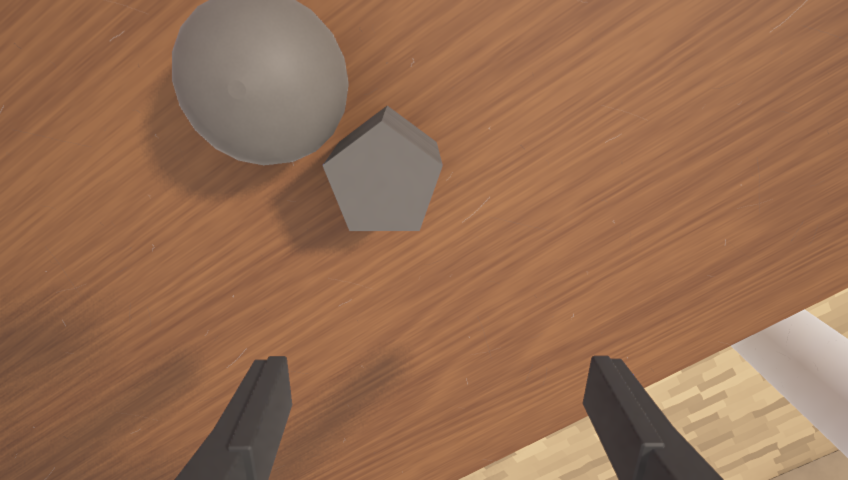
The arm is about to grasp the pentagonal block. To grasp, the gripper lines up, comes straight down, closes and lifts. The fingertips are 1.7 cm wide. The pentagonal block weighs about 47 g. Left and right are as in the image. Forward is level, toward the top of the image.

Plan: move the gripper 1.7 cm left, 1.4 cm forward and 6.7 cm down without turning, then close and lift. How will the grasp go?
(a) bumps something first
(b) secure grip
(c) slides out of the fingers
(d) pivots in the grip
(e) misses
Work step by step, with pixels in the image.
Open fingertips: (282, 251) and (498, 252)
Their height above the table: 2.5 cm
Way in: clear.
Between the pads: nothing. They close 0.8 cm to the side of it.
Answer: e
